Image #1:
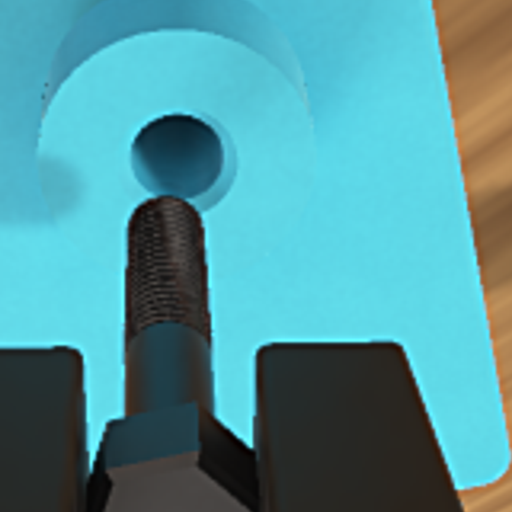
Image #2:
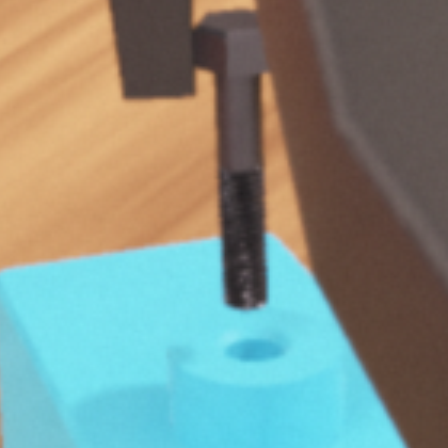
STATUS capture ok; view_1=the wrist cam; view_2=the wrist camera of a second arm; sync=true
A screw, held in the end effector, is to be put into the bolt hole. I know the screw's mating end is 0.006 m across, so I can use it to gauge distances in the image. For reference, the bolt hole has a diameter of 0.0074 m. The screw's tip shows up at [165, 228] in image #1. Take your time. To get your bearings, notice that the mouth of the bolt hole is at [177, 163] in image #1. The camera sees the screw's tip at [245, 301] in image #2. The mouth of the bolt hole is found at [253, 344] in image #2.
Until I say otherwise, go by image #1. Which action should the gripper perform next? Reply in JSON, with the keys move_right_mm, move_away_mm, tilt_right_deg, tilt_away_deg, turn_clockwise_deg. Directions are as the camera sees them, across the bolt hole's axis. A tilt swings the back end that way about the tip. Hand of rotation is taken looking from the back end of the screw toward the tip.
{"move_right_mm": 1.0, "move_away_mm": -2.1, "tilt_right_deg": 0, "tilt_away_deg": 0, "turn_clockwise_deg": 0}
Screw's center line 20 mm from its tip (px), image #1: [168, 374]
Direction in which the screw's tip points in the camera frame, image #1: [-0.03, -0.57, 0.82]
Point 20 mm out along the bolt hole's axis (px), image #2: [248, 193]
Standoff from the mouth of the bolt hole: 6.8 mm
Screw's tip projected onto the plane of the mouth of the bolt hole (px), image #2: [247, 352]
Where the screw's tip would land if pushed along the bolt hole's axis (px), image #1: [164, 188]
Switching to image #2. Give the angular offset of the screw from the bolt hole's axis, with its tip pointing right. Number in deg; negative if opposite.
0
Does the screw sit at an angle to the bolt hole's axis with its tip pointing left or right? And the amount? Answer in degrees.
0 deg
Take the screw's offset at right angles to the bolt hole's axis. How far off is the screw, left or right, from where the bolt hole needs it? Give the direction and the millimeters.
0.8 mm left
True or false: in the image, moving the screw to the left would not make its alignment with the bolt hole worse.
False
